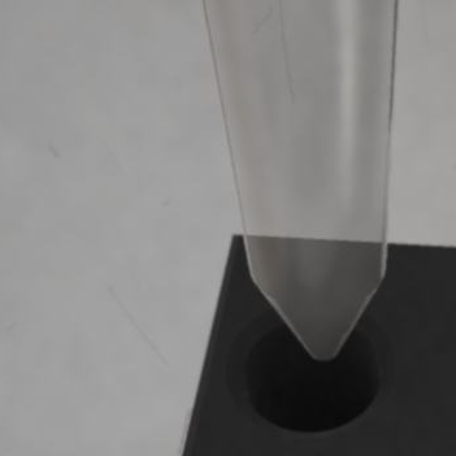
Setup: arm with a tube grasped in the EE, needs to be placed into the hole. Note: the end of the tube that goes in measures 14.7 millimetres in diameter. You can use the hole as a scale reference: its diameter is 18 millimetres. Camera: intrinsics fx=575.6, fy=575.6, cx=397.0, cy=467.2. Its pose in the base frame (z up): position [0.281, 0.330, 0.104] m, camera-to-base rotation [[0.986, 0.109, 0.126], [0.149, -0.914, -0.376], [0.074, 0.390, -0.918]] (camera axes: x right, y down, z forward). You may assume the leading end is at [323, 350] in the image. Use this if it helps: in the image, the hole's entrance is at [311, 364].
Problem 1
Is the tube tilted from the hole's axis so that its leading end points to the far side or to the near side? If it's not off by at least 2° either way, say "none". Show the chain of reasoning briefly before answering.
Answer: If it were straight, the tube would be seen about 37° from end-on
It's seen about 45° from end-on
Its back end leans 45 - 37 = 8° to the far side, so its leading end points to the near side
Answer: Near side

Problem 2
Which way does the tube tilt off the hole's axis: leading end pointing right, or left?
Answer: Left

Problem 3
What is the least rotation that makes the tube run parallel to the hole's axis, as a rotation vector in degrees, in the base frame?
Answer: [7, 0, 2]

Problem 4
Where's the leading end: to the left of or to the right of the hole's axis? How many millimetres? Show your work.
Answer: Leading end at [323, 350], hole at [311, 364]
Gap along the axis ≈ 0.6 mm
Pushed straight in, it lands at [324, 353]
Its miss has a component of 14.5 px right
Scale that way ≈ 7.85 px/mm
Offset = 14.5 / 7.85 = 1.8 mm
Answer: Right, 1.8 mm

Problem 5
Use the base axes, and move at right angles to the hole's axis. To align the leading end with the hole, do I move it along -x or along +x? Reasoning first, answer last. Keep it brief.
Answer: Move right ≈ -1.9 mm, along [0.97, 0.25, -0.09]
Move to the far side ≈ -1.5 mm, along [-0.23, 0.63, -0.75]
x: -1.9 × 0.97 + -1.5 × -0.23 = -1.5 mm
Answer: -x

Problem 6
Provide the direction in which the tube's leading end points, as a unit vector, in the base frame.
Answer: [0.10, -0.82, -0.56]

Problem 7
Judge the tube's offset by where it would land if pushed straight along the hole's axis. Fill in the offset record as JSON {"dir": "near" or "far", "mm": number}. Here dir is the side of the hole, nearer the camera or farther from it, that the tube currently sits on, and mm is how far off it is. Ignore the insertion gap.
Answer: {"dir": "far", "mm": 1.5}

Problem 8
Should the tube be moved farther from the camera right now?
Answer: No

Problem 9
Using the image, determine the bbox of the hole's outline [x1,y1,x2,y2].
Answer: [239, 309, 381, 425]

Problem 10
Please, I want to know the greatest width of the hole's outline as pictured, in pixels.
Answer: 142 px

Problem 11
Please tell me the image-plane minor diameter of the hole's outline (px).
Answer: 115 px

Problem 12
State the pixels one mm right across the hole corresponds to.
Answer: 7.9

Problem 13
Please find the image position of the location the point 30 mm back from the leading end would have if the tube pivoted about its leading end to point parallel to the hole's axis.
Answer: [292, 121]
